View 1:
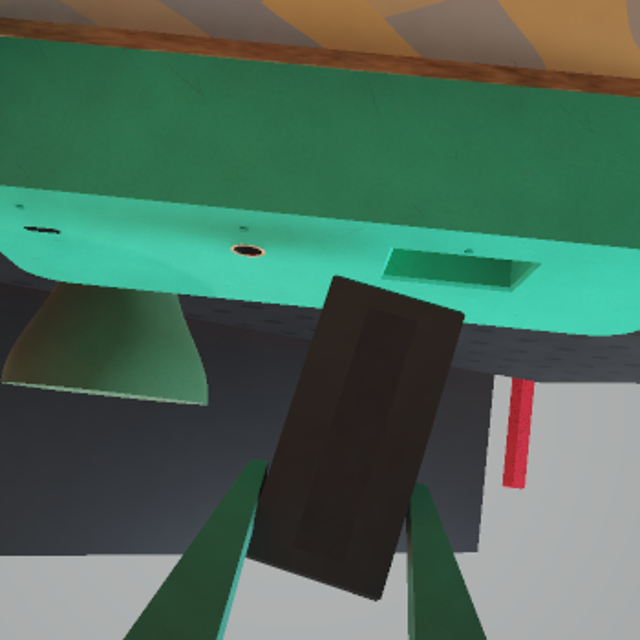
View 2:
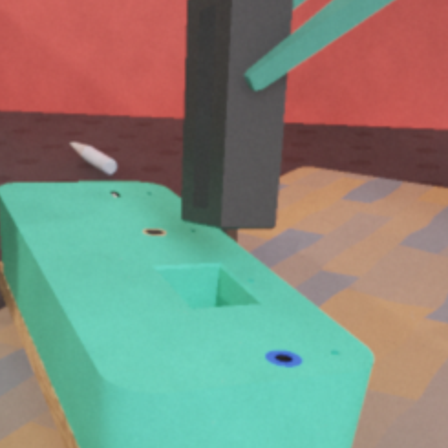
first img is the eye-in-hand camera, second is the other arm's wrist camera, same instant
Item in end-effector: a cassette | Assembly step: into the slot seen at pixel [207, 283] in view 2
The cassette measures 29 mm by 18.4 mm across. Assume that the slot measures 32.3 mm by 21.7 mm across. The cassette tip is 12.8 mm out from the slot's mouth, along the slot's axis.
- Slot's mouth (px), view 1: (455,271)
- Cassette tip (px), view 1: (395,305)
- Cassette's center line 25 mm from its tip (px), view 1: (362,410)
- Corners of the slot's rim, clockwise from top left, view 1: (394,249), (537,263), (509,291), (382,278)
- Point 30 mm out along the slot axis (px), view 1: (445,394)
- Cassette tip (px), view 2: (226,225)
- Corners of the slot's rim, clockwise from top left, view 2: (156,266), (219,263), (263,302), (193,307)
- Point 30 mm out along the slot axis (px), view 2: (218,179)
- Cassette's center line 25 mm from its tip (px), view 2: (230,137)
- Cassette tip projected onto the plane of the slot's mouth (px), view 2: (221,265)
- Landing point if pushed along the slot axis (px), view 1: (400,250)
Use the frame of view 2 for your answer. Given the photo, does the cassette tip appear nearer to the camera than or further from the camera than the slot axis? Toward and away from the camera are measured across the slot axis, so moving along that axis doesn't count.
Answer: Further
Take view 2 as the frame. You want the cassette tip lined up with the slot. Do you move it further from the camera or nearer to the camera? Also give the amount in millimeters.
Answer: 18 mm nearer
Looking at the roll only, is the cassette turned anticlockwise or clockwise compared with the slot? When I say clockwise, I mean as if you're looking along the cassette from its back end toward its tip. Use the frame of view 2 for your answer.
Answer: Anticlockwise
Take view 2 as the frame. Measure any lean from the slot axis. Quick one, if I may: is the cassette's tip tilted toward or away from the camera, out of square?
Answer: Toward
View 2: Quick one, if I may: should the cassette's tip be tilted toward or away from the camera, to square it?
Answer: Away
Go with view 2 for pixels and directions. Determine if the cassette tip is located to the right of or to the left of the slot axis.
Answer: Right
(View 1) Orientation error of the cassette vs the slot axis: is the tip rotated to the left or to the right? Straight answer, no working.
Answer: Right
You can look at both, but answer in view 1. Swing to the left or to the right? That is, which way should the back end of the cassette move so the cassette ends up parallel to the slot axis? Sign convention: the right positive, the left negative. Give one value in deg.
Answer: 11.6
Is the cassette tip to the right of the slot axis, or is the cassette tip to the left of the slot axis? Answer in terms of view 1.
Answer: Left
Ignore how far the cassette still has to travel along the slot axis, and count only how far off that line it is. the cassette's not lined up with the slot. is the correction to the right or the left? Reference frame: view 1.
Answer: to the right
